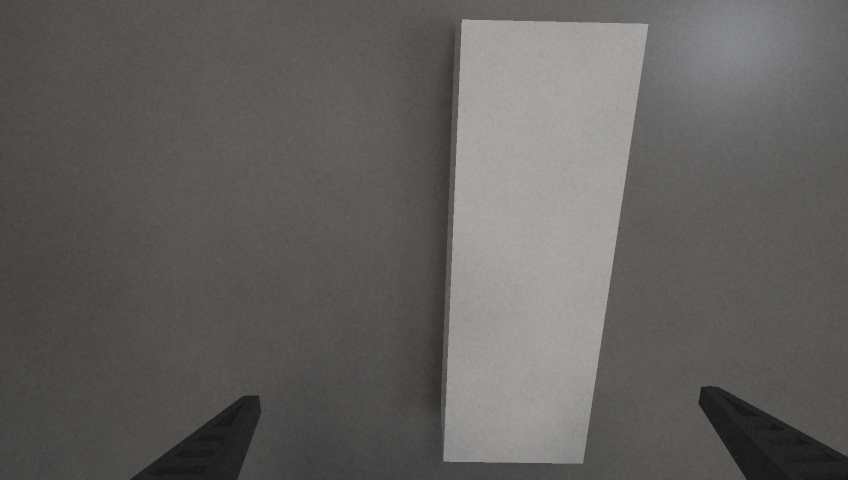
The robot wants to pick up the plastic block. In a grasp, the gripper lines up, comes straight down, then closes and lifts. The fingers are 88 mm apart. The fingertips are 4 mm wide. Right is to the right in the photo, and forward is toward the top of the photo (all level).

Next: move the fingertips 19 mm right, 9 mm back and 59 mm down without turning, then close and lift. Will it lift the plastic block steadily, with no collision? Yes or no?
Yes

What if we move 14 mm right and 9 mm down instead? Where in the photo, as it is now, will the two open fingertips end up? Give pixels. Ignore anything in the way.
(337, 379) and (747, 370)

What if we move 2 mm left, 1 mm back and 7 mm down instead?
(259, 387) and (671, 379)

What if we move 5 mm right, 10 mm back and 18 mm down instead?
(306, 391) and (678, 384)

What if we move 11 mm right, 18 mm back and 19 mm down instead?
(334, 419) and (696, 411)

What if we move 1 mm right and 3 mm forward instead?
(261, 389) and (705, 380)

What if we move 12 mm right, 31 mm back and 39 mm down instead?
(351, 409) and (660, 403)

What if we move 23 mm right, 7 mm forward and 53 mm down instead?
(389, 267) and (699, 260)
